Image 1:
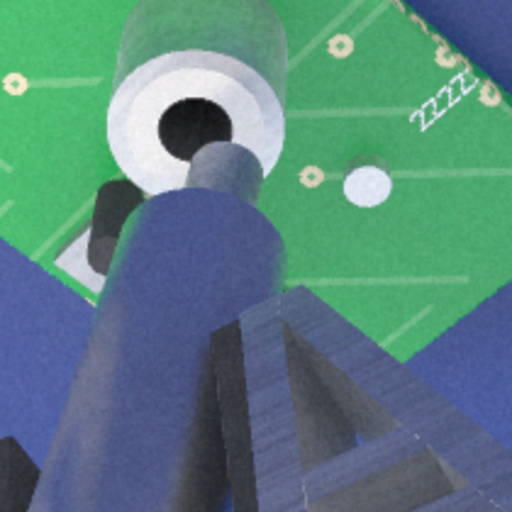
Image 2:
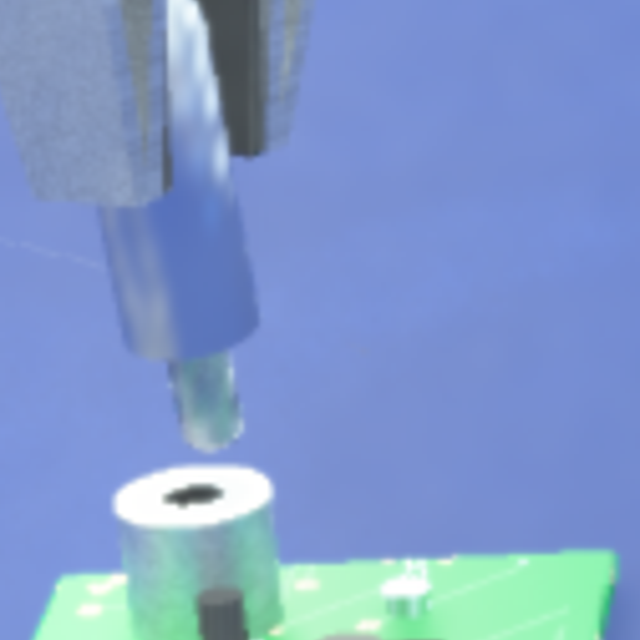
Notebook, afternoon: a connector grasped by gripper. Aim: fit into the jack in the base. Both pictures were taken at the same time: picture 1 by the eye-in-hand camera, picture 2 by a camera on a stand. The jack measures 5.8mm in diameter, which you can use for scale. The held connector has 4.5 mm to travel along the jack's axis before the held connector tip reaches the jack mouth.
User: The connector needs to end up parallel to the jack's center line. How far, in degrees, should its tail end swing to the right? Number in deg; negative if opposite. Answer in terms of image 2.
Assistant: 4
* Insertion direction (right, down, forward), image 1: [0.10, -0.68, 0.73]
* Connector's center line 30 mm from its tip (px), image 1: (150,444)
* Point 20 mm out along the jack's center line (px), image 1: (179,286)
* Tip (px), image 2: (214,439)
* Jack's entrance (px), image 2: (192,496)
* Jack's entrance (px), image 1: (195,130)
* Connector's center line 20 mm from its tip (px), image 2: (173,235)
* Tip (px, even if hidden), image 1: (228,165)
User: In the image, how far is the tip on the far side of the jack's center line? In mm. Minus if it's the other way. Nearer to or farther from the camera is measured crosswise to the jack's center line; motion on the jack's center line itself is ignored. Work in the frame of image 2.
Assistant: 1.2
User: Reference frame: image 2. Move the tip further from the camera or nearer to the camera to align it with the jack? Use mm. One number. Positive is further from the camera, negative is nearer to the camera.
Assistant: -1.2
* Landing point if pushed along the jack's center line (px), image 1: (231,133)
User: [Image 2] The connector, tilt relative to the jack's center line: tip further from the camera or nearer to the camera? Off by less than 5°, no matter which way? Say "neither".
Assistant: Further
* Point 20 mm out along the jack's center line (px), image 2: (167,280)
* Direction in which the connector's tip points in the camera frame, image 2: [0.17, 0.85, 0.49]
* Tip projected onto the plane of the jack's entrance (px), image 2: (220,488)
